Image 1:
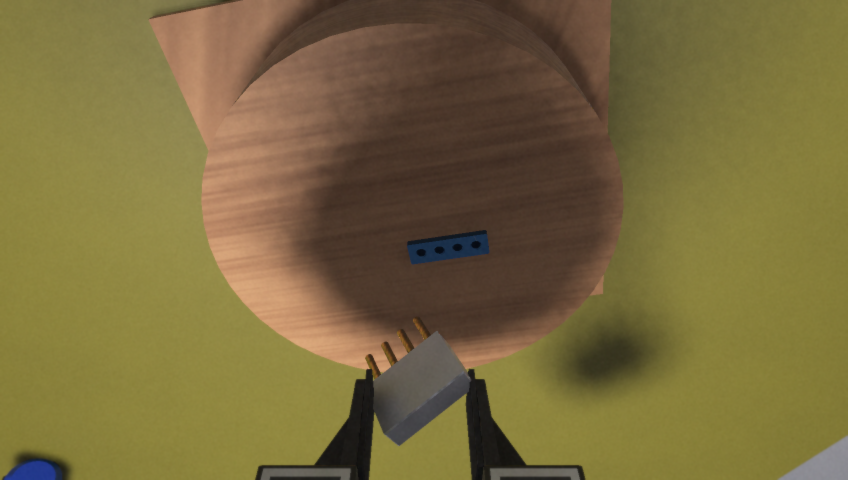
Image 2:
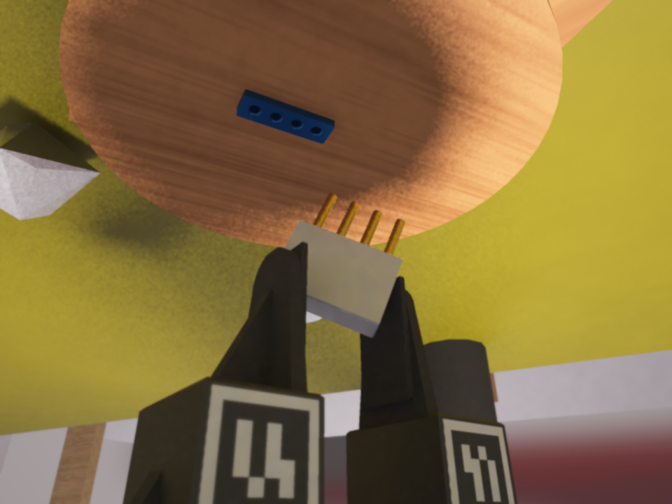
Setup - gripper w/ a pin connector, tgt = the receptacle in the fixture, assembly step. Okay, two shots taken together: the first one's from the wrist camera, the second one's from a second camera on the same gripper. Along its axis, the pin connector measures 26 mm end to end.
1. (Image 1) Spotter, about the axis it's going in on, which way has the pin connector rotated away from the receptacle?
Counterclockwise
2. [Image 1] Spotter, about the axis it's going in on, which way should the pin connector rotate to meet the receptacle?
Clockwise
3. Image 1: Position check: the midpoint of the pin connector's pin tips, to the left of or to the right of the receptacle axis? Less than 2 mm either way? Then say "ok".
Left
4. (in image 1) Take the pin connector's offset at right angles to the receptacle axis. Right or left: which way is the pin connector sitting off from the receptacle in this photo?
left
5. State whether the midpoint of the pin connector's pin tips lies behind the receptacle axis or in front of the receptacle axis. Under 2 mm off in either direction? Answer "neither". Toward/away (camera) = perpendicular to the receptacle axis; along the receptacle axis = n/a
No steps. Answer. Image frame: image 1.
Behind
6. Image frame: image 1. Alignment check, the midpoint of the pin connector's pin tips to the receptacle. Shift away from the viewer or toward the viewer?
Toward
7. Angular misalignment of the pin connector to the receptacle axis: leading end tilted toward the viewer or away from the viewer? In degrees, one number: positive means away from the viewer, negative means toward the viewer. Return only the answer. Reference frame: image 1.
7.7
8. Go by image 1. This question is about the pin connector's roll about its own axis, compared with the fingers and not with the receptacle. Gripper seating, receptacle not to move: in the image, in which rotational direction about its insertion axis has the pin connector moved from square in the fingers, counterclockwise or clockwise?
Counterclockwise
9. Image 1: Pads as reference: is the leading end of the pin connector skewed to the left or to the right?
Left
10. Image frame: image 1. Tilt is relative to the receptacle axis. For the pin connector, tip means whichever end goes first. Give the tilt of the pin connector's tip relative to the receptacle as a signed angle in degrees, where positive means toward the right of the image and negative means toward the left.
-21.1°
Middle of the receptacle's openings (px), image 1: [448, 249]
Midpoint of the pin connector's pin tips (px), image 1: [392, 338]
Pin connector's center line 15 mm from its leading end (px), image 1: [413, 377]
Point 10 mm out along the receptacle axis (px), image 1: [450, 272]
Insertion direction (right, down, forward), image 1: [0.00, -0.60, 0.80]
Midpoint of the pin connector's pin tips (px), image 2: [366, 209]
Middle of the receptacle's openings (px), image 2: [286, 121]
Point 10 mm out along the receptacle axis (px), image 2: [284, 155]
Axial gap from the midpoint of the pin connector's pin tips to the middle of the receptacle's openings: 2.4 cm
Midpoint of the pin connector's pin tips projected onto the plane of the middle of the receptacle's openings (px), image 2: [362, 123]
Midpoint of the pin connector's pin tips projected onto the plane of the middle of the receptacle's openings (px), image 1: [396, 277]
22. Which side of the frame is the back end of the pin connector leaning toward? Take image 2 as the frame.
Left
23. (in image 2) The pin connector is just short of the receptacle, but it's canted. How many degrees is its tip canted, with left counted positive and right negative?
-21.5°
